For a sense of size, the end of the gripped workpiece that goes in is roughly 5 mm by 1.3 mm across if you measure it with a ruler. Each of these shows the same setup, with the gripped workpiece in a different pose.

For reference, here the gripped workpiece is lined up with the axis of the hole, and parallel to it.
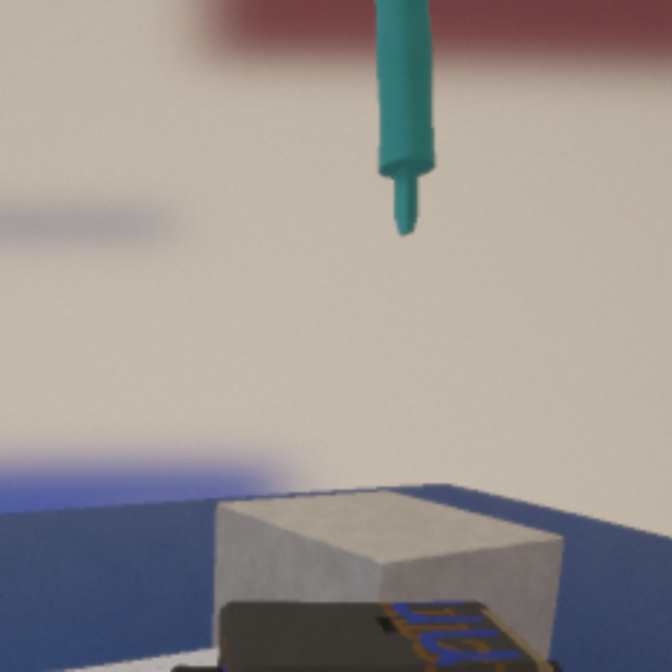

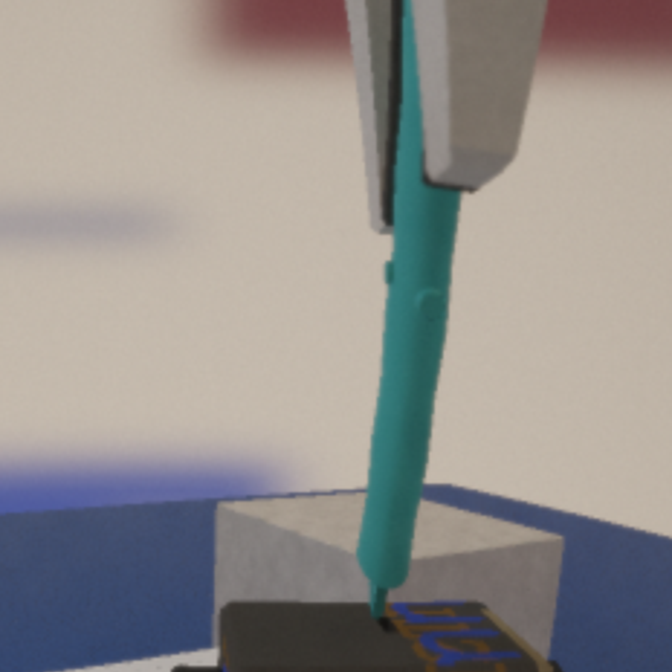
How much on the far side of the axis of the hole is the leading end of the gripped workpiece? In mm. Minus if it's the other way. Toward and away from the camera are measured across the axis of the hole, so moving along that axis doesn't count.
0.3
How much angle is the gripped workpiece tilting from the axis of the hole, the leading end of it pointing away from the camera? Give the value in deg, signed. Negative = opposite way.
20.5
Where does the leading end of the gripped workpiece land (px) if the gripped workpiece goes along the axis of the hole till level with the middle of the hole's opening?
(373, 622)

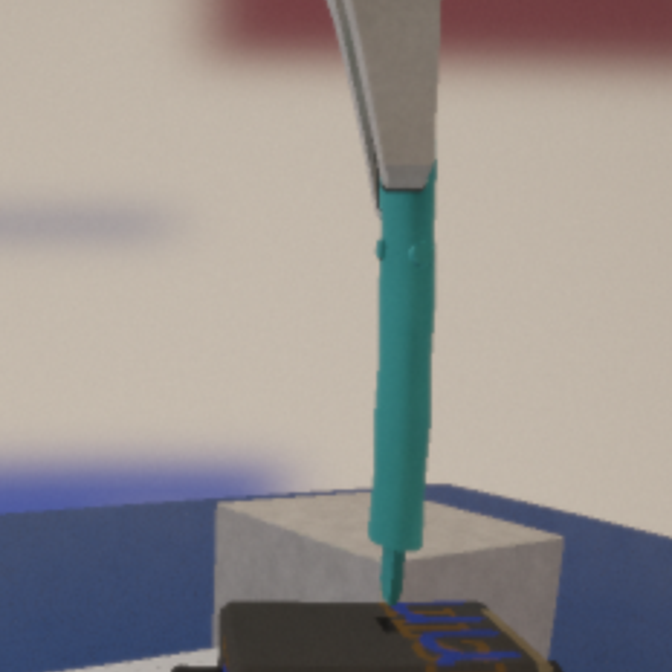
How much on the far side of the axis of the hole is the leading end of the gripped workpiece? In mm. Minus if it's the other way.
-0.1
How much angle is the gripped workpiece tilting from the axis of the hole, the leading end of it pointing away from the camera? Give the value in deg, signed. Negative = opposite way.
0.2
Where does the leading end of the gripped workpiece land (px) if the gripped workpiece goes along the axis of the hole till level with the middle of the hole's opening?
(387, 624)

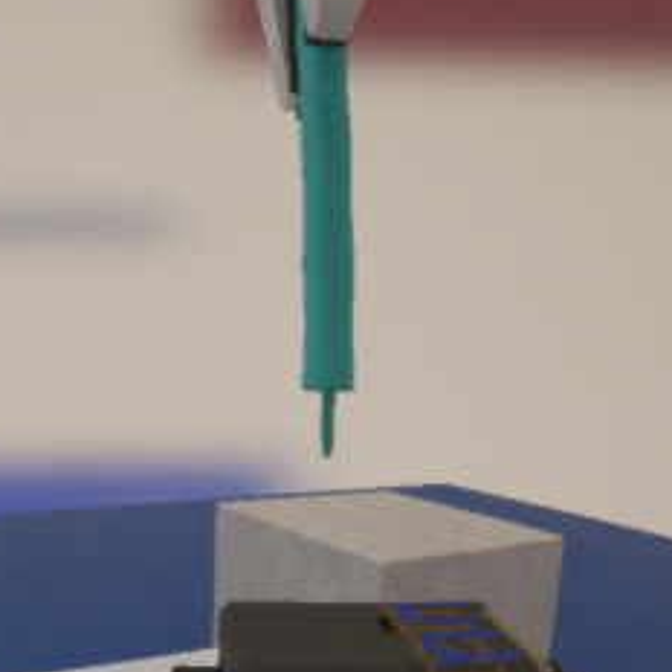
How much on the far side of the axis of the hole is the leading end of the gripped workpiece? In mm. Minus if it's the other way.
-2.4
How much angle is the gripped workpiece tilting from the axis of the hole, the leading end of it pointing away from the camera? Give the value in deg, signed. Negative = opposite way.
-6.0
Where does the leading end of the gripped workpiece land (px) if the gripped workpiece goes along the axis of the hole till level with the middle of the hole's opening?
(317, 626)

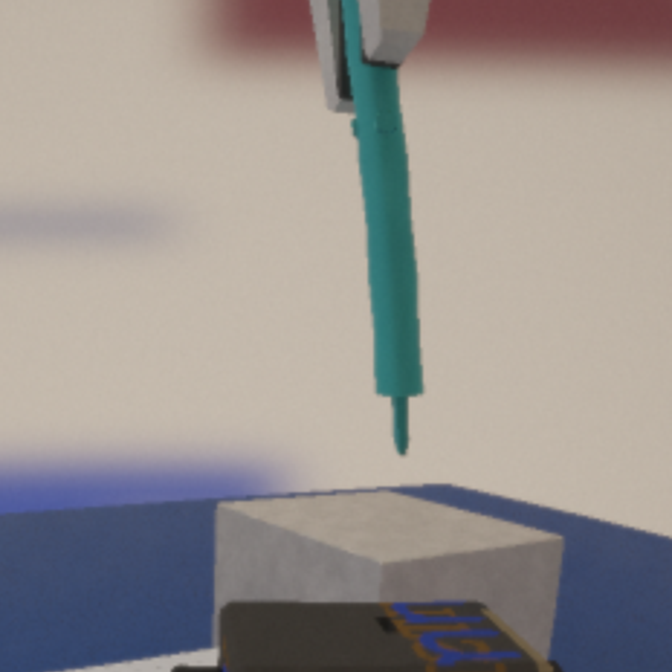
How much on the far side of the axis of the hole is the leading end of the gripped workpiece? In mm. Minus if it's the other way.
7.6
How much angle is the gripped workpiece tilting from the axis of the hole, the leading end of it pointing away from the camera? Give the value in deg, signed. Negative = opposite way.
2.2
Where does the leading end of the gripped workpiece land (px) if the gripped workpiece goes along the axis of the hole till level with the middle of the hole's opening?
(390, 604)

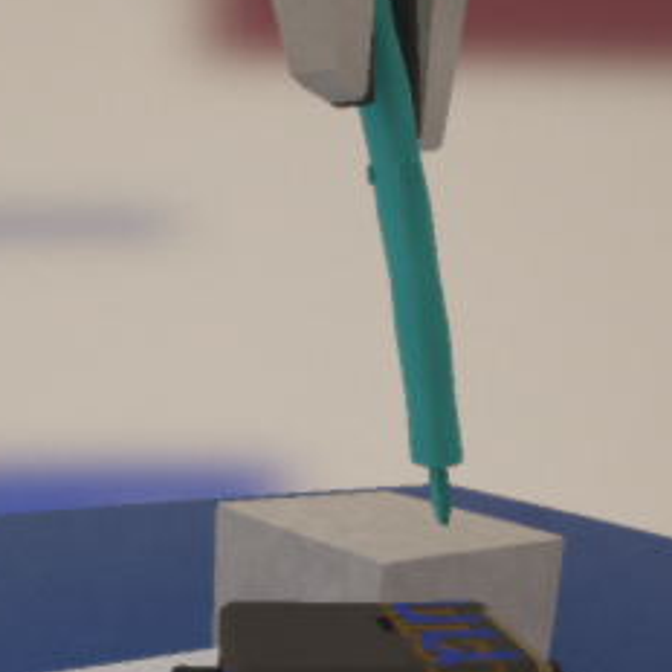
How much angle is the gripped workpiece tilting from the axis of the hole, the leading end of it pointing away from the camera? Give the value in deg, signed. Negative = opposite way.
3.4
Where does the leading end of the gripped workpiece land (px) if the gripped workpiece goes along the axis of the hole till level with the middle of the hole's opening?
(432, 624)

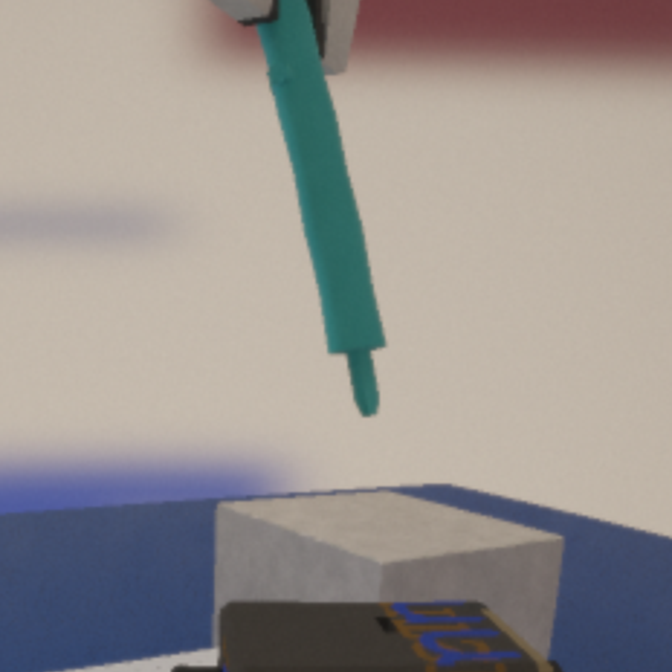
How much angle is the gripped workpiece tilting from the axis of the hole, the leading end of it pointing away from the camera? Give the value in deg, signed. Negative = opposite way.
-2.6
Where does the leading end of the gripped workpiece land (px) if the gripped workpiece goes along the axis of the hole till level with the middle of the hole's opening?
(357, 623)

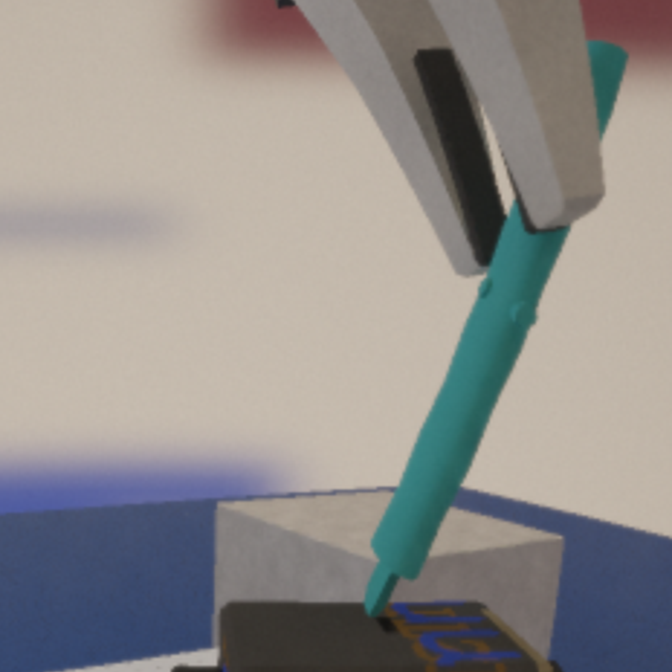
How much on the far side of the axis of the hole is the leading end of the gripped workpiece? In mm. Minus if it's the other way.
2.4
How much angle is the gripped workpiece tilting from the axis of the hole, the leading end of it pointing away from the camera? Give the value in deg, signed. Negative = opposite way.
5.7
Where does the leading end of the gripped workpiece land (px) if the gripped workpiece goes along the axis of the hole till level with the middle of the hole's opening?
(368, 616)
